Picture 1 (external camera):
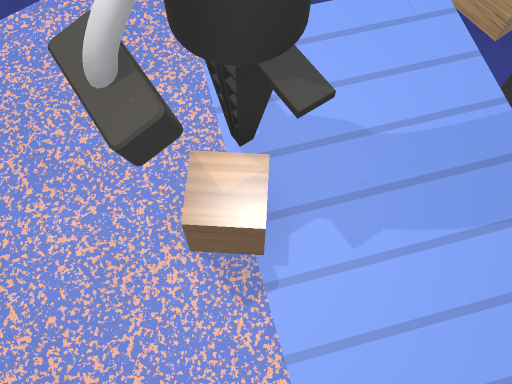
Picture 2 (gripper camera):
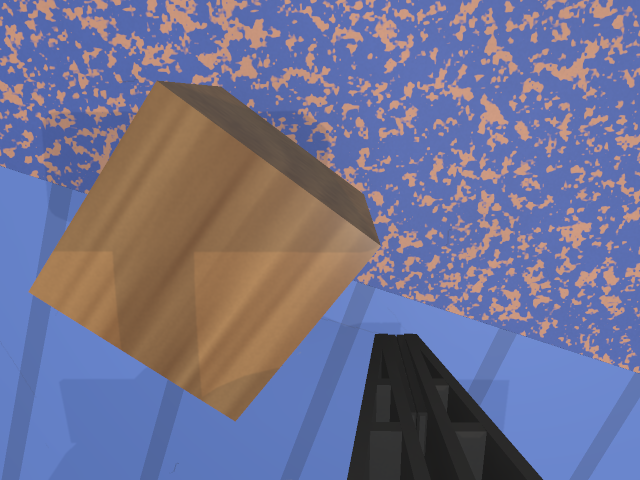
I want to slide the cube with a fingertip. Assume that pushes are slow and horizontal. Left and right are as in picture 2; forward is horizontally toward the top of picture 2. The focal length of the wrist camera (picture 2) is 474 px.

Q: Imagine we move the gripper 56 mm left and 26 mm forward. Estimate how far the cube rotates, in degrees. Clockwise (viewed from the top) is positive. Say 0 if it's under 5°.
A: 49
